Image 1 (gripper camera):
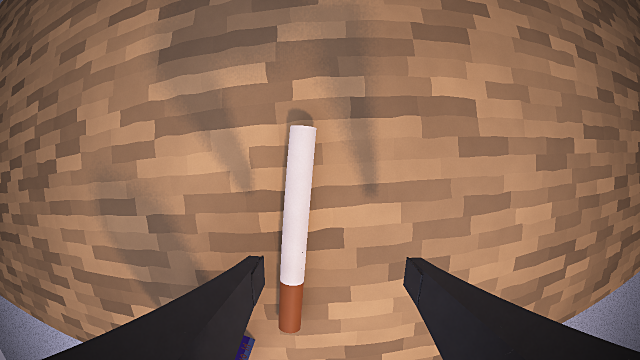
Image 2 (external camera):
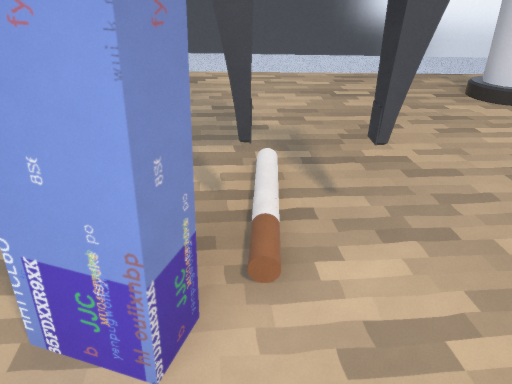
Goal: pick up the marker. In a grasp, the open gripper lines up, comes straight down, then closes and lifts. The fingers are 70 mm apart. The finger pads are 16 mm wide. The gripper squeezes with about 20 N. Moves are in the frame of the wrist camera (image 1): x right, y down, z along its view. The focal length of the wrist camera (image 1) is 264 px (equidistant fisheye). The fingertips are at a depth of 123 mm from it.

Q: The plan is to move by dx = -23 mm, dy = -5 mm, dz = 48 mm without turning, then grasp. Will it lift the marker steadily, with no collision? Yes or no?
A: Yes
